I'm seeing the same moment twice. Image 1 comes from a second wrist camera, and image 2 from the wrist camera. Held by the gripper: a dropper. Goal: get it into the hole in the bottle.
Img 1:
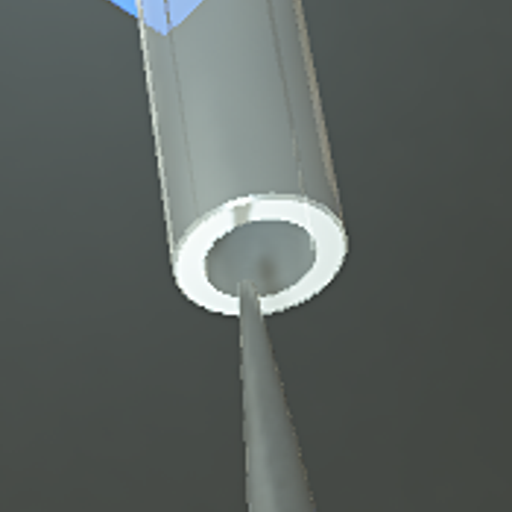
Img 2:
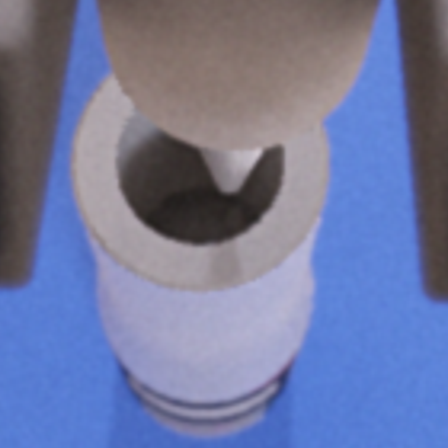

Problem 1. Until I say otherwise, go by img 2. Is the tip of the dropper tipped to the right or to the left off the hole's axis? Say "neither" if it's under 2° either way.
neither
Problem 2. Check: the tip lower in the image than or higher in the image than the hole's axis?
Lower
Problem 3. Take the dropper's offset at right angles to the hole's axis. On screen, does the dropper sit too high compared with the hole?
No
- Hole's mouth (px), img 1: [260, 259]
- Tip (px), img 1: [246, 285]
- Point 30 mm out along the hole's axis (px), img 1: [300, 505]
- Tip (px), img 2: [229, 180]
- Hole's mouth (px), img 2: [200, 161]
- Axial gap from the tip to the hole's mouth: 4.8 mm
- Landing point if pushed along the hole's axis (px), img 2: [228, 192]
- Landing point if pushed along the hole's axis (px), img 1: [240, 248]
